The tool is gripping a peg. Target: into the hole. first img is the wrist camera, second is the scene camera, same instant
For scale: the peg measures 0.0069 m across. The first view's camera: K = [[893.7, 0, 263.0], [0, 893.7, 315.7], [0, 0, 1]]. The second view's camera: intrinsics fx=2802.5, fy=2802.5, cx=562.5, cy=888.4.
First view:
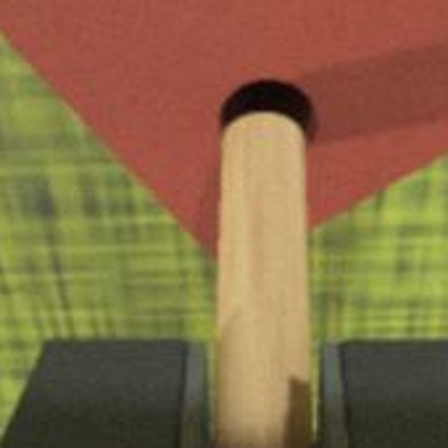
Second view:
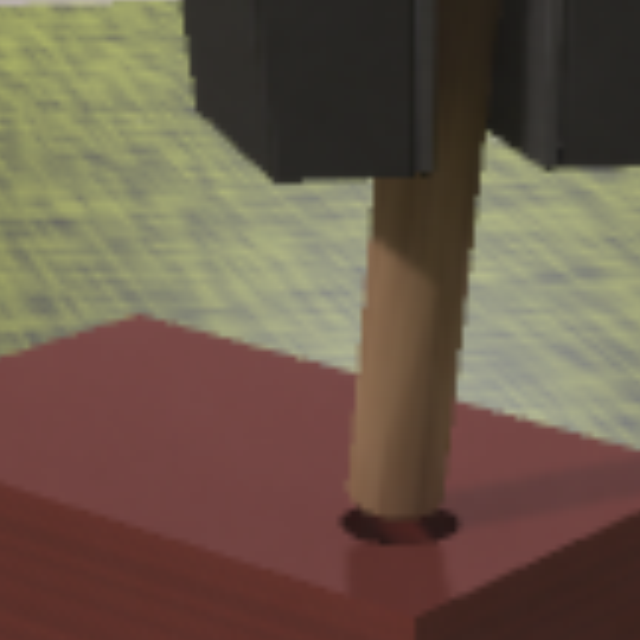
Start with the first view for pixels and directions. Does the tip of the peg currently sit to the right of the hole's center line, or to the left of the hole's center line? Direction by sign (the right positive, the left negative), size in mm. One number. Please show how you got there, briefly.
Tip at (263, 137), hole at (268, 124)
Gap along the axis ≈ 1.9 mm
Pushed straight in, it lands at (263, 125)
Its miss has a component of 4.5 px to the left
Scale that way ≈ 11.6 px/mm
Offset = 4.5 / 11.6 = 0.4 mm
Final answer: -0.4
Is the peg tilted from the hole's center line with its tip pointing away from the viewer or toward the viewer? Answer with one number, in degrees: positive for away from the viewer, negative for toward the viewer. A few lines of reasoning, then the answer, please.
If it were straight, the peg would be seen about 31° from end-on
It's seen about 46° from end-on
Its back end leans 46 - 31 = 15° away from the viewer, so its tip points toward the viewer
Final answer: -15
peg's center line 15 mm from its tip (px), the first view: (263, 282)
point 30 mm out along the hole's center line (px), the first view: (269, 373)
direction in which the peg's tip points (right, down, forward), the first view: [0.00, -0.84, 0.54]
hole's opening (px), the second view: (399, 523)
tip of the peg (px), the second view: (394, 498)
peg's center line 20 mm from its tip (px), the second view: (420, 250)
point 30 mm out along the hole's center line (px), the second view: (403, 97)
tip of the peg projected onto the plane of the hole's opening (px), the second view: (394, 524)
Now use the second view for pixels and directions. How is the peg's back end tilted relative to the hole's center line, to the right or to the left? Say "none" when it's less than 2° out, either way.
right
